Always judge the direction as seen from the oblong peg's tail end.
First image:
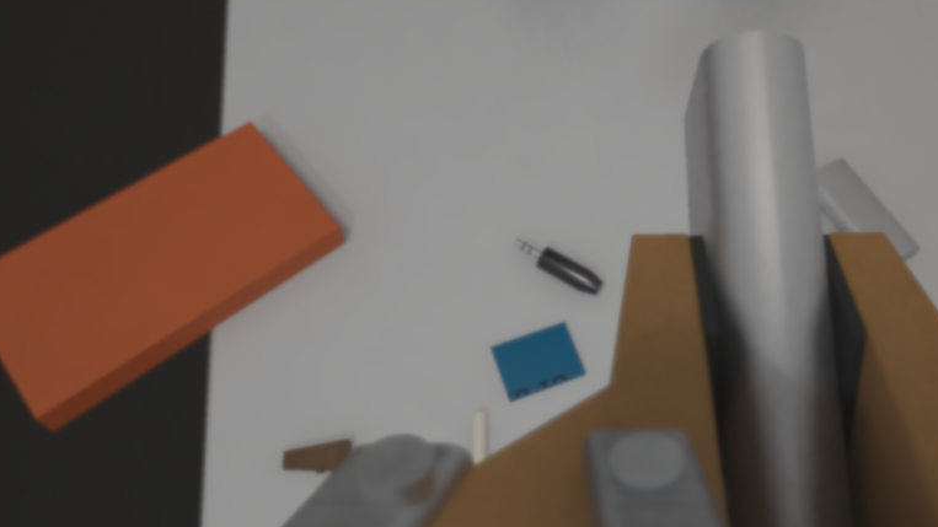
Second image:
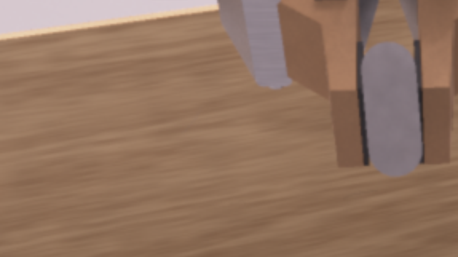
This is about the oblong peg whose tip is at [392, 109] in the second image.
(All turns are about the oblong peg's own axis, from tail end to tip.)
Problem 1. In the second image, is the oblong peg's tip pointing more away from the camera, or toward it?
Toward
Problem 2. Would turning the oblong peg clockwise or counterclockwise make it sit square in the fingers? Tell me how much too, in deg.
Counterclockwise, 2 degrees
